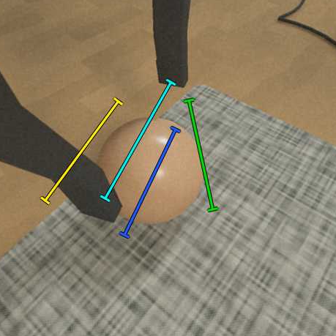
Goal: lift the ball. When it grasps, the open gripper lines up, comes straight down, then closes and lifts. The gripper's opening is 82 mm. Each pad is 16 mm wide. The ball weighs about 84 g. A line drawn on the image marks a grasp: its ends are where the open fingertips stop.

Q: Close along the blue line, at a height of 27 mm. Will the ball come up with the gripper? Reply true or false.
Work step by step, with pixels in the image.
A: Open fingertips: [124, 235] and [175, 129]
Way in: clear.
The fingers overlap it by 37 mm from their tips.
Width at the pads: 64 mm
Once gripped, the pads press on it head-on.
Weight: about 84 g
Center of mass: [151, 170], 1 mm horizontally from the middle of where it's gripped
The pads can hold that.
Answer: true
